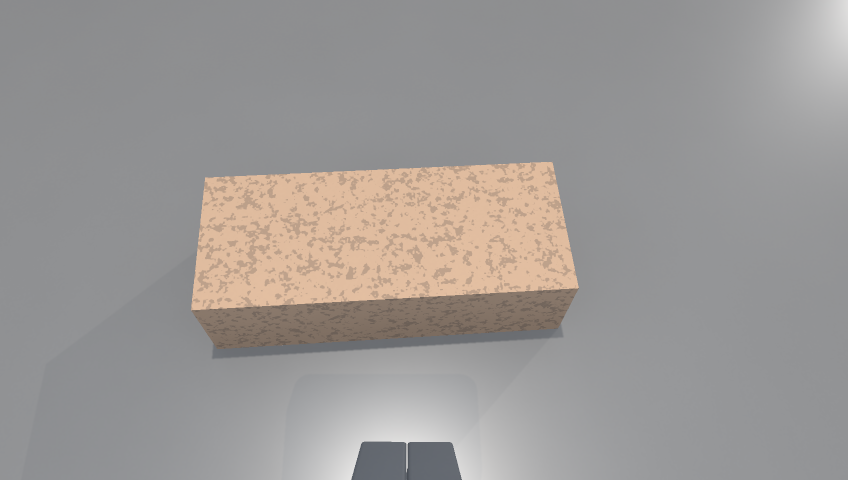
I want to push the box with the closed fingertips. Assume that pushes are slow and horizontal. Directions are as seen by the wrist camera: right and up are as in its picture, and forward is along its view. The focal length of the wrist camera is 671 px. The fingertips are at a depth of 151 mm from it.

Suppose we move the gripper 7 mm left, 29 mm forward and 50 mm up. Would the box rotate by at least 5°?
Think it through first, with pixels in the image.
The push goes from (406, 479) to (385, 253).
In the image, it goes mostly up.
The center of mass is at (385, 254). Projected to the push's height, it's at (386, 259).
The push's line passes through the center of mass.
Pushing up, through the center of mass, slides it with almost no turn.
Answer: No
